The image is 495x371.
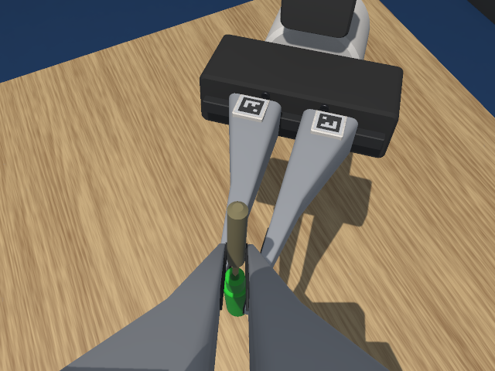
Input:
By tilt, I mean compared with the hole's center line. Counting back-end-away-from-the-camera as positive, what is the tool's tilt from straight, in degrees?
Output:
3.4 degrees
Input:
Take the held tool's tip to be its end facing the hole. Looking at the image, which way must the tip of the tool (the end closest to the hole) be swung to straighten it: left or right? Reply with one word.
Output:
right
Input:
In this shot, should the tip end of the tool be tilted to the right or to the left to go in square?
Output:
It should be tilted to the right.
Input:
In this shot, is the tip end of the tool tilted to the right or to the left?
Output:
It's tilted to the left.
